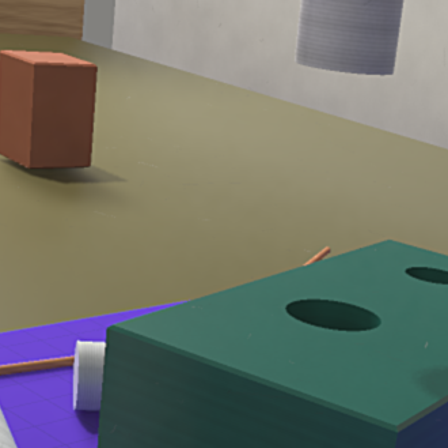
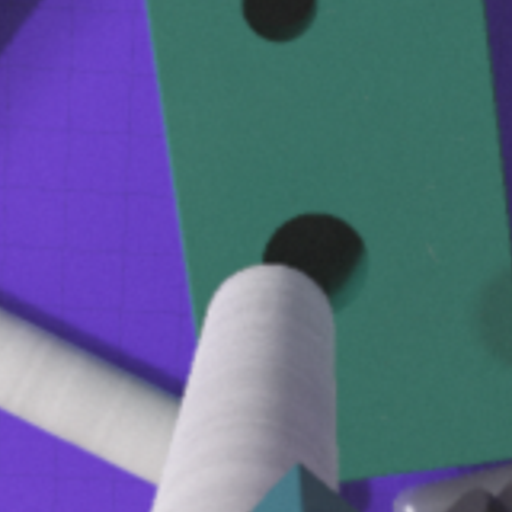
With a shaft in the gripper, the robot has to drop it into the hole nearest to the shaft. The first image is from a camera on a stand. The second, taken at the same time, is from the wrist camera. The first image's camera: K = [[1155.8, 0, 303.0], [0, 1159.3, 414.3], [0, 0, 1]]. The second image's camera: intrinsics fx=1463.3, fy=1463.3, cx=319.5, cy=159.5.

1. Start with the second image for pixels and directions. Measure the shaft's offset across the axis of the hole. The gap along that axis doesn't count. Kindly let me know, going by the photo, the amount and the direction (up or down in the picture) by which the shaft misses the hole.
Up, 1 mm

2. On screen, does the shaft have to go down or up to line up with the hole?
Down

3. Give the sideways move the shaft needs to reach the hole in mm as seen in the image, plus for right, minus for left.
+6 mm

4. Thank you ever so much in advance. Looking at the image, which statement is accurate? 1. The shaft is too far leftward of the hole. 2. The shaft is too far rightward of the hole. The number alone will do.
1
